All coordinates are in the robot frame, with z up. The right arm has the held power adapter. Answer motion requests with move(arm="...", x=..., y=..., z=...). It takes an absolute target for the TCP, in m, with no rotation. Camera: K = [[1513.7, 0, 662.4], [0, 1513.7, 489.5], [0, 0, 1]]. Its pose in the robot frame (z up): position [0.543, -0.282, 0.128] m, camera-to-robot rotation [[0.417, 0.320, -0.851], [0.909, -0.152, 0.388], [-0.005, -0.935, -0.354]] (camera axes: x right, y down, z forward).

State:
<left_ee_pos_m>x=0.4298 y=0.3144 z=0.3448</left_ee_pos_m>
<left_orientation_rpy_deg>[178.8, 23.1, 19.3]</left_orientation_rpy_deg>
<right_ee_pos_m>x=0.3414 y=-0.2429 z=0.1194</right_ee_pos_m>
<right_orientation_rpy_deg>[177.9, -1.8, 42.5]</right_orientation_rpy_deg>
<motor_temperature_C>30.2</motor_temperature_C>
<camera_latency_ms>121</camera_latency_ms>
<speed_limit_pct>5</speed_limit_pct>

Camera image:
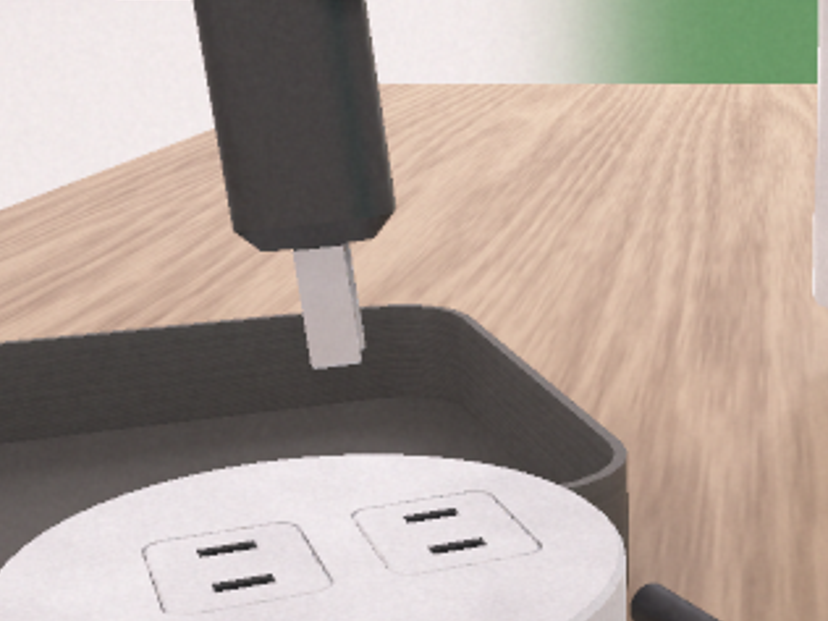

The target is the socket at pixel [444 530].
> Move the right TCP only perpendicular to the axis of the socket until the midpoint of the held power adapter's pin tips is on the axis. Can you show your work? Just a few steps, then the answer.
Now at x=0.3414 y=-0.2429 z=0.1194
Move by x=0.0004 y=0.0127 z=0.0000
x: 0.3414 + 0.0004 = 0.3418
y: -0.2429 + 0.0127 = -0.2302
z: 0.1194 + 0.0000 = 0.1194
So: move(arm="right", x=0.3418, y=-0.2302, z=0.1194)
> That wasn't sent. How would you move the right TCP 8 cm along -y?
move(arm="right", x=0.3414, y=-0.3229, z=0.1194)
